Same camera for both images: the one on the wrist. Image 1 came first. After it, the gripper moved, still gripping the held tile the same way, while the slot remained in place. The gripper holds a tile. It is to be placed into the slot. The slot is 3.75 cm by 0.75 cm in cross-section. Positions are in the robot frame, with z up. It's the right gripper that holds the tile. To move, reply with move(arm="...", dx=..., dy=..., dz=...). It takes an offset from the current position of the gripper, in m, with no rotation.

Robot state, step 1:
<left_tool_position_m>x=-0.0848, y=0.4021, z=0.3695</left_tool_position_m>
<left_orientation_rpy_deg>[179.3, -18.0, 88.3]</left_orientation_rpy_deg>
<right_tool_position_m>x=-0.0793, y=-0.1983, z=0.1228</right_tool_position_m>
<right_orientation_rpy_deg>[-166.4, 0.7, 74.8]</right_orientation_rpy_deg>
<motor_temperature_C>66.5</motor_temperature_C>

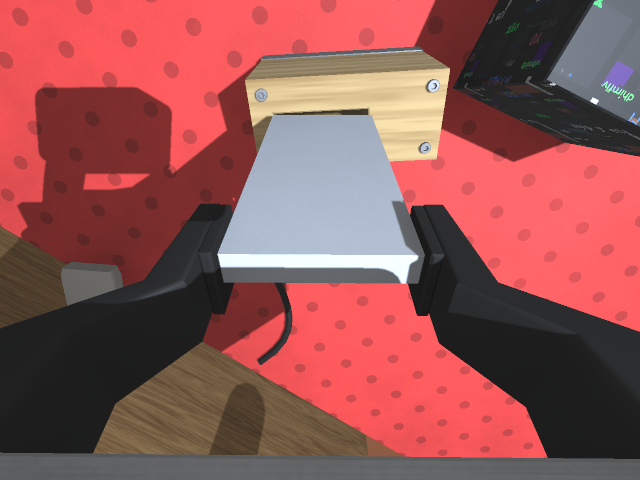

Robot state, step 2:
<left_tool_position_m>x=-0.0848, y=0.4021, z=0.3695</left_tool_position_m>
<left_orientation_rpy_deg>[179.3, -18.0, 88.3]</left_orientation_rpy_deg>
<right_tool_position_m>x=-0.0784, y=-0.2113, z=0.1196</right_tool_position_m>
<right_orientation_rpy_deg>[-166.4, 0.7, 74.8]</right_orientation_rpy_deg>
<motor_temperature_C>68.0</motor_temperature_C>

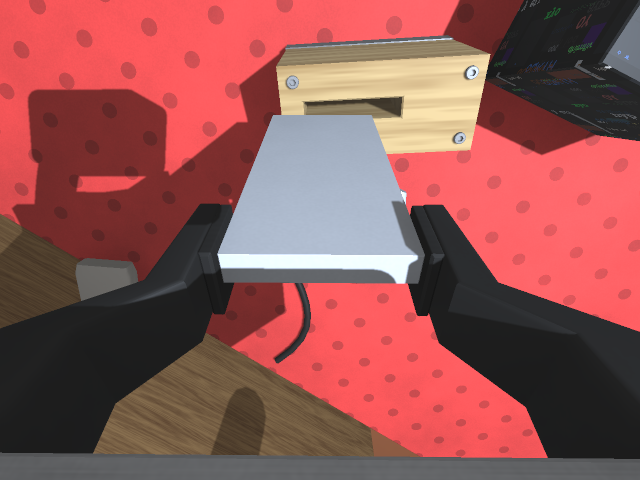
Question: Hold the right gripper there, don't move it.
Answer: move(arm="right", dx=0.0000, dy=0.0000, dz=0.0000)
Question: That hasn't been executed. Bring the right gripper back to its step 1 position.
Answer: move(arm="right", dx=-0.0009, dy=0.0130, dz=0.0032)
